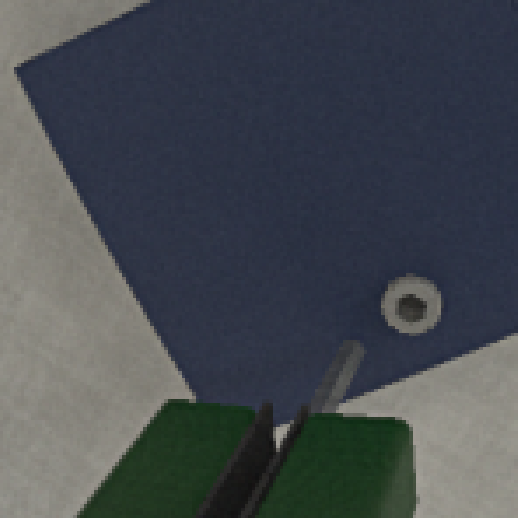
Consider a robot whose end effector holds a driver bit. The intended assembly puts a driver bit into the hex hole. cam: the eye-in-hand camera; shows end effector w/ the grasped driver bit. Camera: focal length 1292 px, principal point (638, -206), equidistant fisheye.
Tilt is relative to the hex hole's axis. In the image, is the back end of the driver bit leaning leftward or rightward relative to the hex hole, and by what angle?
Leftward, 3.2°

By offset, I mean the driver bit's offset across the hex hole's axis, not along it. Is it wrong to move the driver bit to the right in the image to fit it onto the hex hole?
No

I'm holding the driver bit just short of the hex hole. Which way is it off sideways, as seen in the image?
Left.

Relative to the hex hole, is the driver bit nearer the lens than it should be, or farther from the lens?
Farther
